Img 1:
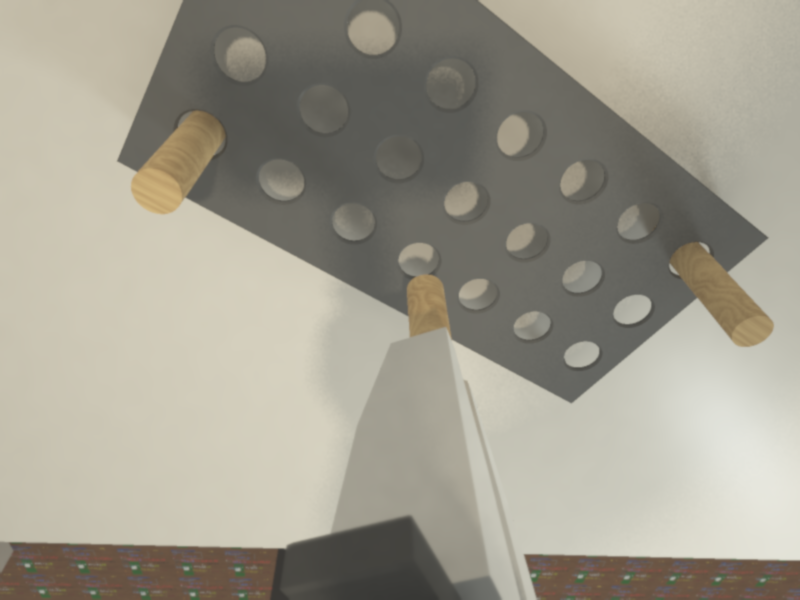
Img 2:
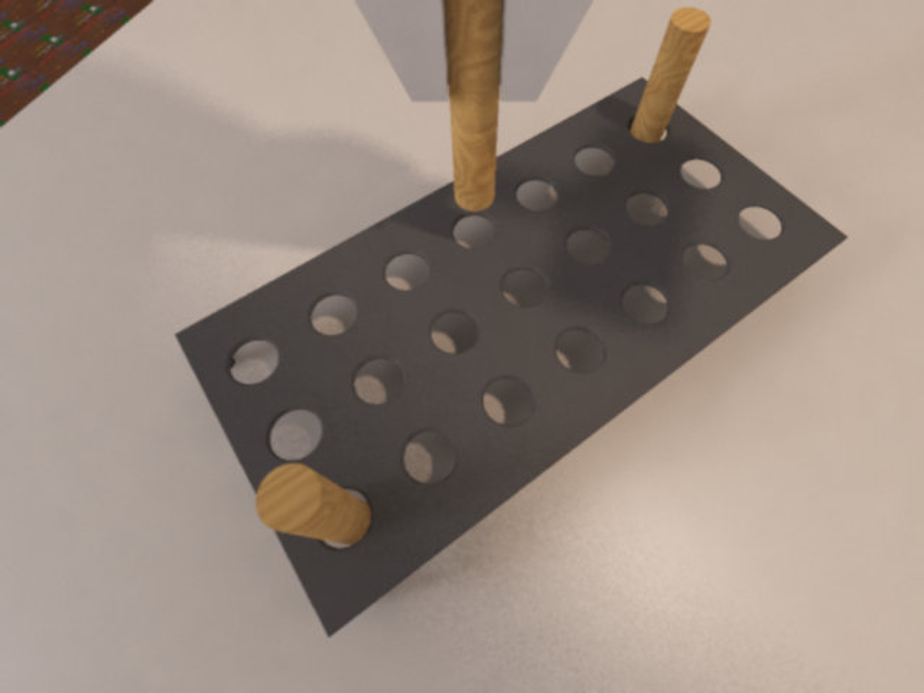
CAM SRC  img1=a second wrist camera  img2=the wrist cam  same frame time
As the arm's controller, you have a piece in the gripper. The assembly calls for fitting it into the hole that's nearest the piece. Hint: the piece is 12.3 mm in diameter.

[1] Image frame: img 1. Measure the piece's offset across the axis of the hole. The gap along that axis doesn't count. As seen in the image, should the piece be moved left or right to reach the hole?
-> Left
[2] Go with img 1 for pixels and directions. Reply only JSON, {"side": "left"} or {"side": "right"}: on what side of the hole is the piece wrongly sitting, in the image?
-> {"side": "right"}
